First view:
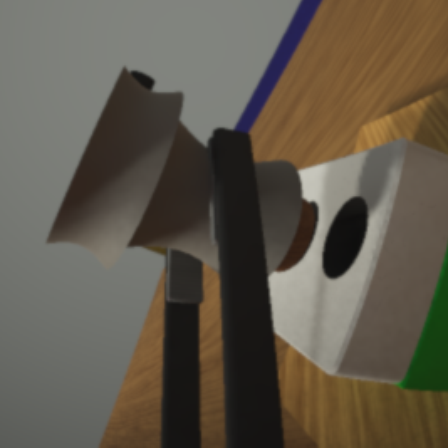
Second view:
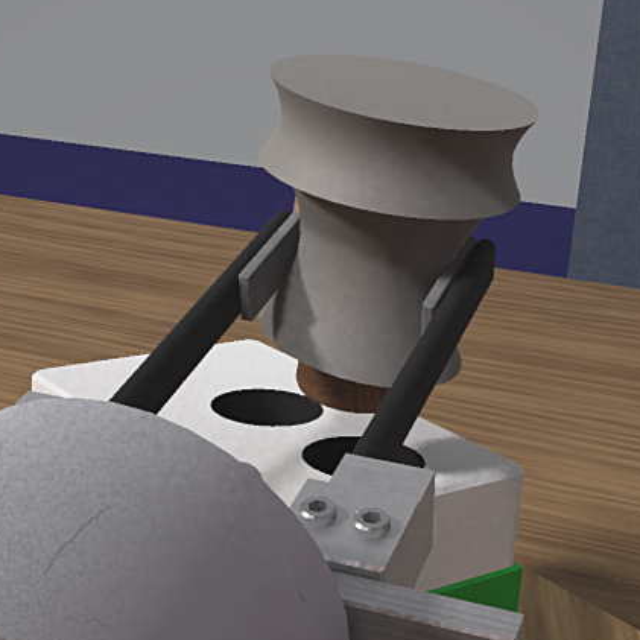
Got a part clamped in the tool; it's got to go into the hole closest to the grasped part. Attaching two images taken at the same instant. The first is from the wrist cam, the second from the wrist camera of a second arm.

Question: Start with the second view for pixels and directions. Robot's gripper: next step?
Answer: Swing the part's back end 5° to the left and 7° away from the viewer, pivoting on its tip. Move the part 4.1 mm to the right and 1.4 mm away from the viewer. Then slide it straight in.
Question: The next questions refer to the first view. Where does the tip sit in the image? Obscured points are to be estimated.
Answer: [292, 235]
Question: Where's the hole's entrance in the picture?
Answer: [344, 237]
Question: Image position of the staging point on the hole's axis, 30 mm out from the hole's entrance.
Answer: [253, 207]
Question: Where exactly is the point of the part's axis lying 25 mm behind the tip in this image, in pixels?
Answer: [216, 208]
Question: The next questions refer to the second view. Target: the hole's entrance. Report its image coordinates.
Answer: [363, 458]
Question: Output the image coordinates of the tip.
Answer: [349, 389]
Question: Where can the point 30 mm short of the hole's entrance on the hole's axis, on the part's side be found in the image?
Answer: [374, 323]
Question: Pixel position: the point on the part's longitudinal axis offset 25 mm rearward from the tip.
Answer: [370, 278]
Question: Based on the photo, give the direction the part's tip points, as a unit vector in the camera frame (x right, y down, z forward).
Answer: [-0.14, 0.88, 0.45]
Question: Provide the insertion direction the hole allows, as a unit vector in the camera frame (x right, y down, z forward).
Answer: [-0.06, 0.94, 0.34]
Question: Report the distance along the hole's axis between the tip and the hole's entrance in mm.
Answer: 15.7 mm
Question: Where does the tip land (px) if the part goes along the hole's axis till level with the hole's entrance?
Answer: [344, 458]
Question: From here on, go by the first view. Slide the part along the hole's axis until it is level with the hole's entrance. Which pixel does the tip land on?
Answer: [337, 249]
